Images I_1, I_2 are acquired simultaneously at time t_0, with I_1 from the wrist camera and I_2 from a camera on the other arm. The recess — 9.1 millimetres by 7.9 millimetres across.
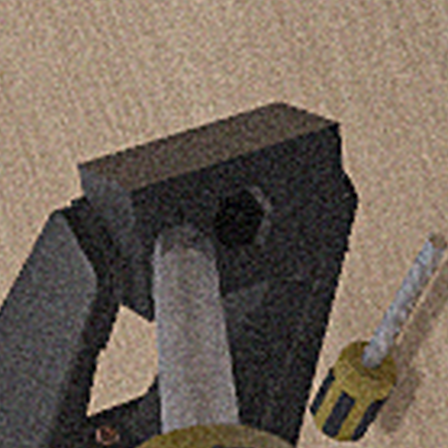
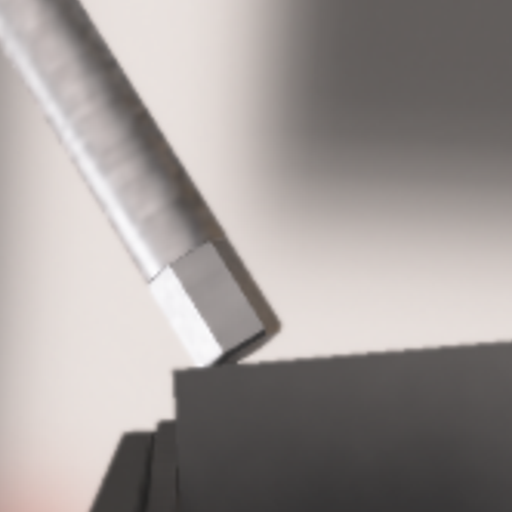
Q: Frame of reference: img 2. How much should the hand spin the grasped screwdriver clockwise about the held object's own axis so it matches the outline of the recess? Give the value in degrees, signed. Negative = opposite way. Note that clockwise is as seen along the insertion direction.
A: +9
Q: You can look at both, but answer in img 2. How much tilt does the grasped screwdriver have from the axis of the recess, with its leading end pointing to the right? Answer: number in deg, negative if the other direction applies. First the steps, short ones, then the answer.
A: Leading end at (245, 353)
30 mm back along its center line: (79, 86)
If it were straight, that would be at (222, 40)
The difference has a component of 146.1 px to the left
At about 10.57 px/mm, that's 146.1 / 10.57 = 13.8 mm
Its tail end leans asin(13.8 / 30) = 27° that way, so its leading end points to the right
Answer: +27
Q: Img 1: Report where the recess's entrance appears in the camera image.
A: (241, 222)
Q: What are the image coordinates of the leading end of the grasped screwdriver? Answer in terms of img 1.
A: (182, 250)
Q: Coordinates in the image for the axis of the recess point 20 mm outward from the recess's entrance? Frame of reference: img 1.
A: (319, 260)
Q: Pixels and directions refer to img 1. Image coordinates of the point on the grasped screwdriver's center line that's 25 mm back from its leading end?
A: (190, 325)
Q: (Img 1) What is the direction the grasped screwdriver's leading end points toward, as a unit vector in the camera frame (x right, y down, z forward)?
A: [-0.04, -0.55, 0.84]
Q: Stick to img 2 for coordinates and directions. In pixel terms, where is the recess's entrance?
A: (365, 363)
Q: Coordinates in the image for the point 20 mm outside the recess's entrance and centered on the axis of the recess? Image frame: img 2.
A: (347, 152)
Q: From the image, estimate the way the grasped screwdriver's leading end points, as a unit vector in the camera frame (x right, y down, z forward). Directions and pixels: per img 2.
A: [0.53, 0.84, -0.13]
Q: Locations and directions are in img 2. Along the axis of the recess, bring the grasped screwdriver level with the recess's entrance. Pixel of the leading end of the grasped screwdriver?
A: (246, 373)
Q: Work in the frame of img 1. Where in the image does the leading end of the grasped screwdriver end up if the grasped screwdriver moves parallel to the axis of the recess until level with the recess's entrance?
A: (175, 247)
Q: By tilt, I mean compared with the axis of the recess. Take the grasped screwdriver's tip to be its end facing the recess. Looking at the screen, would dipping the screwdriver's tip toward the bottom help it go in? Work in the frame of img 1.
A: Yes
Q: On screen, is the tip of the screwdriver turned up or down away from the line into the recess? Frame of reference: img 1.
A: up
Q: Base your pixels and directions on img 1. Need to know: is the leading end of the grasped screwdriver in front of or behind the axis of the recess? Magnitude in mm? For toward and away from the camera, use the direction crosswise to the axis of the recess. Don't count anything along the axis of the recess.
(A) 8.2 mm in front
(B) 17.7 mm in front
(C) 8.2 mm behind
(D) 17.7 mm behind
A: A
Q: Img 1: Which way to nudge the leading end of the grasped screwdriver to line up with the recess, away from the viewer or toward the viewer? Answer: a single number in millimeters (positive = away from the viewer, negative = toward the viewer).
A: +8.2
